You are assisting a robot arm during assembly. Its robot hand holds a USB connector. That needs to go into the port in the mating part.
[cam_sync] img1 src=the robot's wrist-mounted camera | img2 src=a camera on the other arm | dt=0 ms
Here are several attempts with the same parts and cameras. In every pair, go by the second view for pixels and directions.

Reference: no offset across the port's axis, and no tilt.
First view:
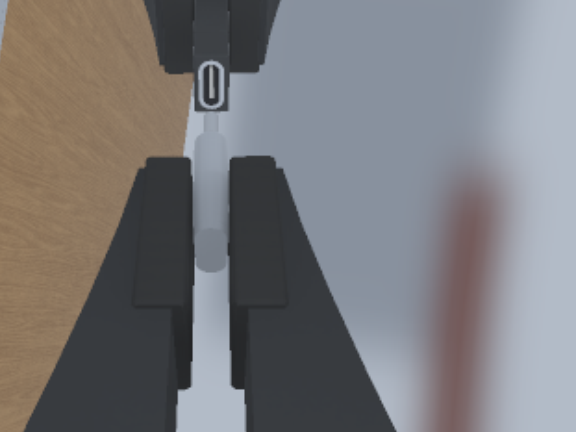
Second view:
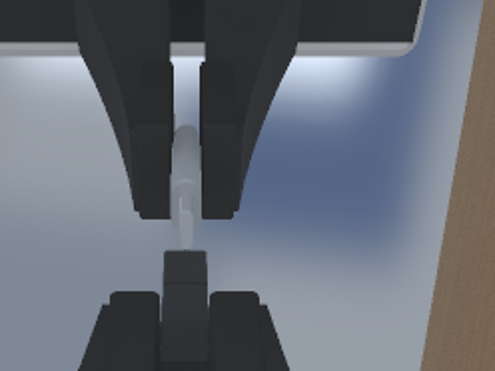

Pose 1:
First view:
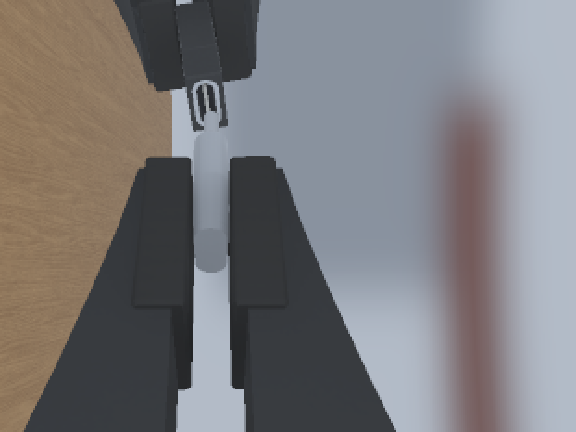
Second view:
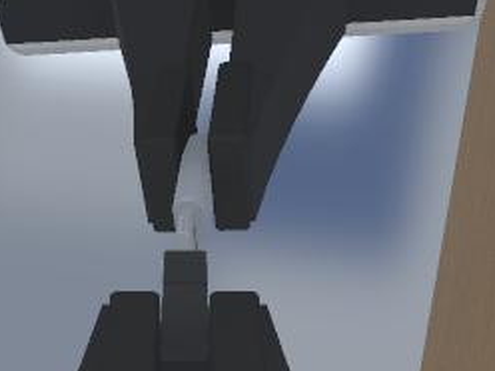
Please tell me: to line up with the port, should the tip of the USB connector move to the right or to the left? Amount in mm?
0 mm
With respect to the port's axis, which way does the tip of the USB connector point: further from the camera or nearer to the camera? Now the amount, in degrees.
3° further

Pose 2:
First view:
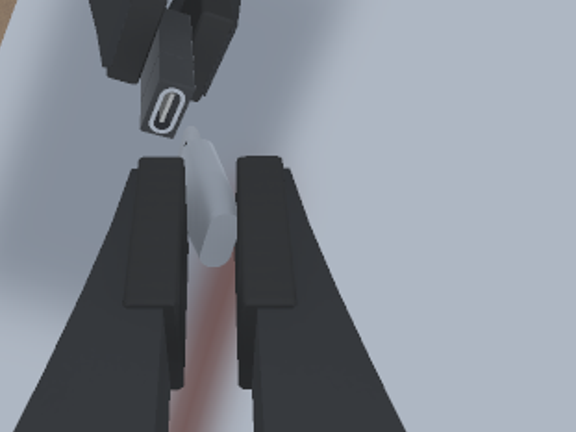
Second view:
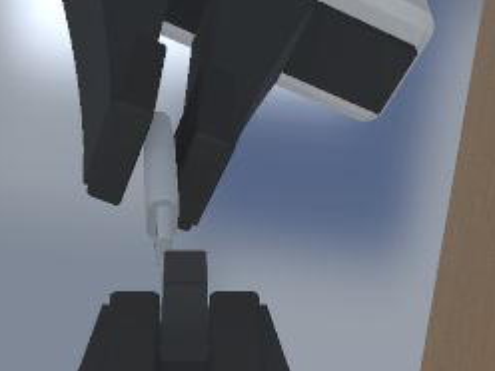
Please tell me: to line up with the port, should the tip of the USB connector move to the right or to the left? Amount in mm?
4 mm right
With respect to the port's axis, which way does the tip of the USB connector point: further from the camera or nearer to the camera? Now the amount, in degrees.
14° further

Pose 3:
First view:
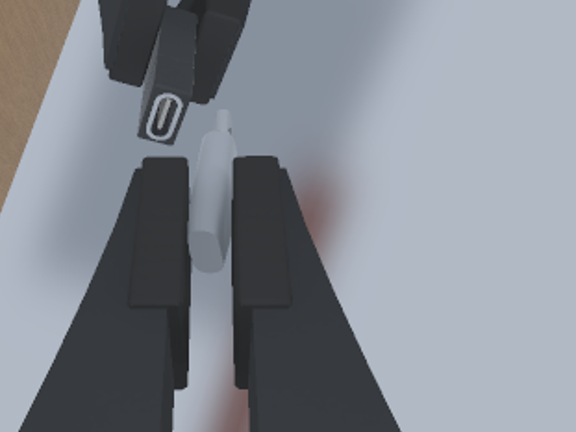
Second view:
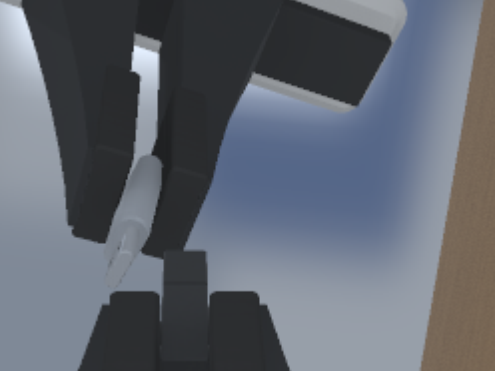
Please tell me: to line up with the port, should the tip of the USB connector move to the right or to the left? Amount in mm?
11 mm right
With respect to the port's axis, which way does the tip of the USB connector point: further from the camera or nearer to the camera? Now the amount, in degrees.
0°

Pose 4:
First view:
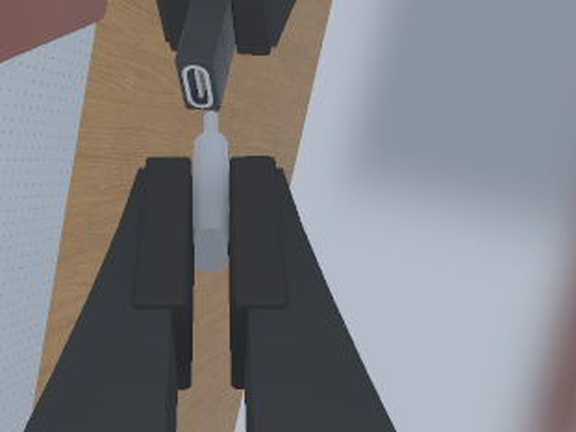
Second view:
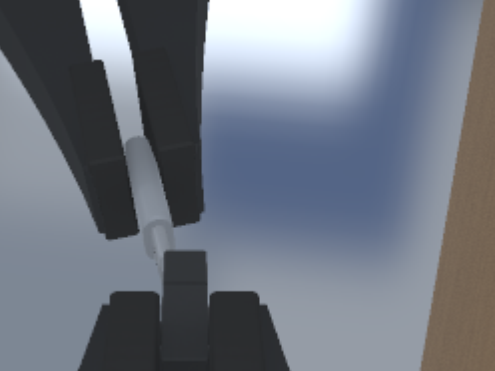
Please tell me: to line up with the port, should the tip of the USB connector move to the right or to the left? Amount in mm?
3 mm right
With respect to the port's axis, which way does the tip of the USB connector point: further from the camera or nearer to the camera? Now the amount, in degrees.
12° further

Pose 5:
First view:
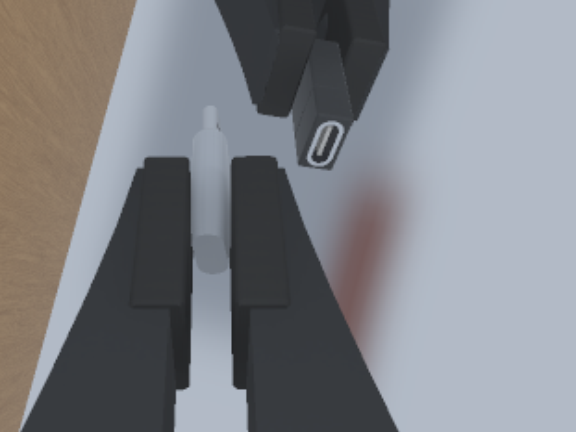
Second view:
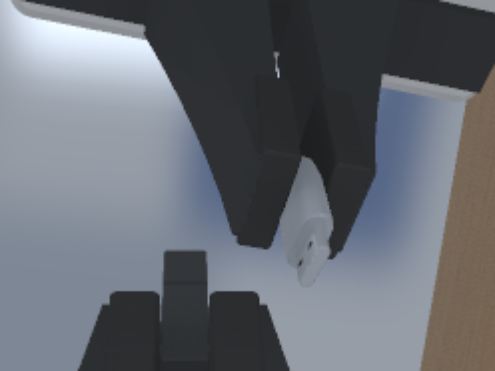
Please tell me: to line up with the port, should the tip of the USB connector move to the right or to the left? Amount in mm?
21 mm left
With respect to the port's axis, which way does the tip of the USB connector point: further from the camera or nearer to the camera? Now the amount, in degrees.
3° nearer
